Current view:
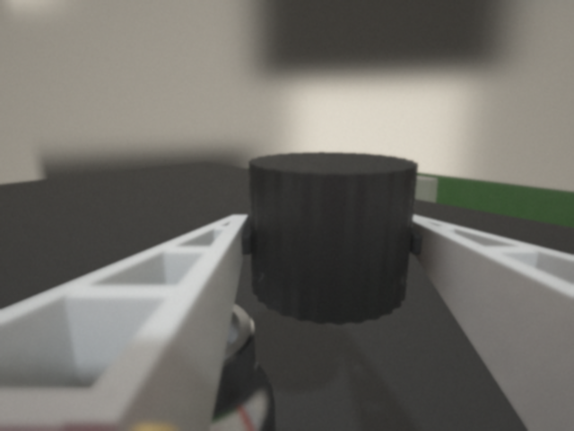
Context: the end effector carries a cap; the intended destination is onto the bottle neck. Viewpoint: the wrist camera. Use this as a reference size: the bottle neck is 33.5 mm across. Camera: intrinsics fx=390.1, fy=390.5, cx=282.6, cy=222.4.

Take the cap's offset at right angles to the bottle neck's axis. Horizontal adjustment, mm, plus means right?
-36 mm
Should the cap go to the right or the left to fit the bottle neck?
It should go to the left.
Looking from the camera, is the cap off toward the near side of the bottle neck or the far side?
Far side
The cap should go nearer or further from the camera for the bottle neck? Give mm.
Nearer, 12 mm.
